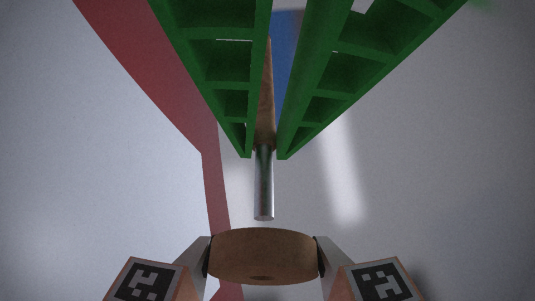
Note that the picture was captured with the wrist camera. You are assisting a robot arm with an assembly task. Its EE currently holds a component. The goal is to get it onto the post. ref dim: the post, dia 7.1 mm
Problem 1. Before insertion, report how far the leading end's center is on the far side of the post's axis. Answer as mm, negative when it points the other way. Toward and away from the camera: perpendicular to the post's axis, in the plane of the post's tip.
2
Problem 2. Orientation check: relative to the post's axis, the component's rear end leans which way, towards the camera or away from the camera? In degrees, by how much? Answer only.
9° towards
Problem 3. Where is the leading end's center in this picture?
(263, 247)
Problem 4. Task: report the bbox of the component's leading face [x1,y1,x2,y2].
[212, 226, 316, 260]
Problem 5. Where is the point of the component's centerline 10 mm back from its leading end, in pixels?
(262, 275)
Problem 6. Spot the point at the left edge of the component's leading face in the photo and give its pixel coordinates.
(212, 244)
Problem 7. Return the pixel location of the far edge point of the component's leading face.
(263, 260)
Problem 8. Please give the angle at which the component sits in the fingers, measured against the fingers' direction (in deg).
29
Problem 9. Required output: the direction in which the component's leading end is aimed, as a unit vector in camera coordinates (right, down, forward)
[0.03, -0.73, 0.69]
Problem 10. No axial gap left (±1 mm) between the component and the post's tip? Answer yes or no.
No
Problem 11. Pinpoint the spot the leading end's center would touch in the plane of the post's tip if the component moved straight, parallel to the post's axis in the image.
(263, 220)
